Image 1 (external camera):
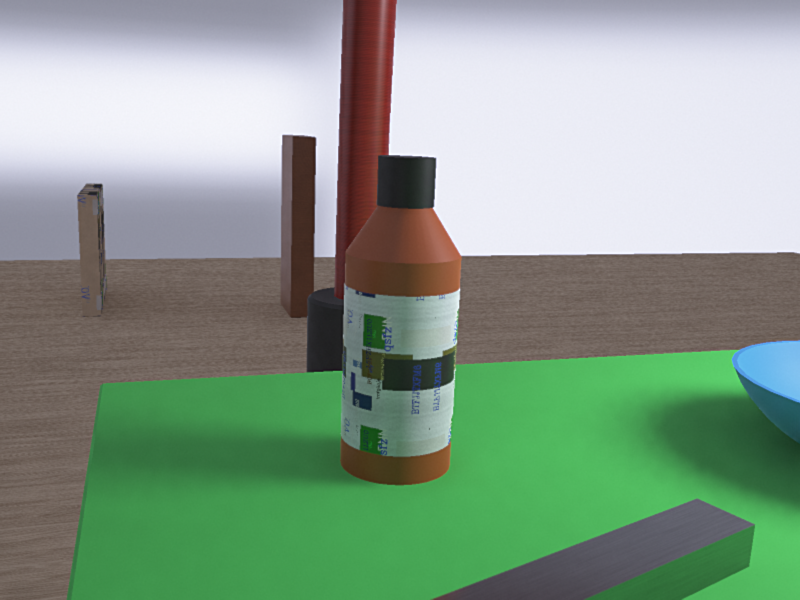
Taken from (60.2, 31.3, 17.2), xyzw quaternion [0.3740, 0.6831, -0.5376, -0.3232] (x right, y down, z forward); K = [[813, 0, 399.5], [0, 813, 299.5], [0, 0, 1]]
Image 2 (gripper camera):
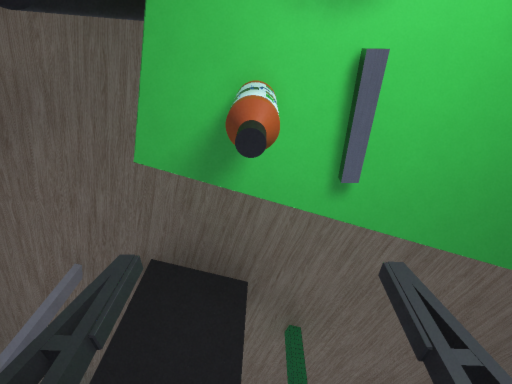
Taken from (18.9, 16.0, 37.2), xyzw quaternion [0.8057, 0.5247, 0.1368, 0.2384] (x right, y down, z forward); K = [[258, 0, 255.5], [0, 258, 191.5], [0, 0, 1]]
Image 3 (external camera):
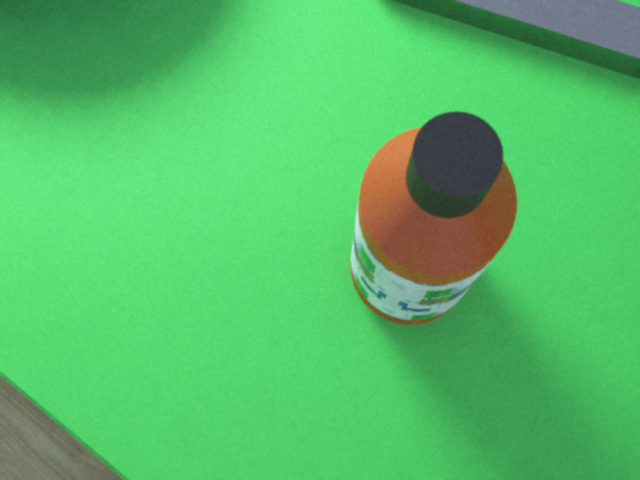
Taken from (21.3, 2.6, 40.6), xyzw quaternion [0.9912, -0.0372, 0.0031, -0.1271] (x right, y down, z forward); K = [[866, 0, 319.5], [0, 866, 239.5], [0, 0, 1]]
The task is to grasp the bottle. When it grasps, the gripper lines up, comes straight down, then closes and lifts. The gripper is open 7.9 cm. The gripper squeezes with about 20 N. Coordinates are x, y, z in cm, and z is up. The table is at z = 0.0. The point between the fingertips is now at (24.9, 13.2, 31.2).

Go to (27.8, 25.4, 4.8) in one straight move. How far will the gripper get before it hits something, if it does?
All the way
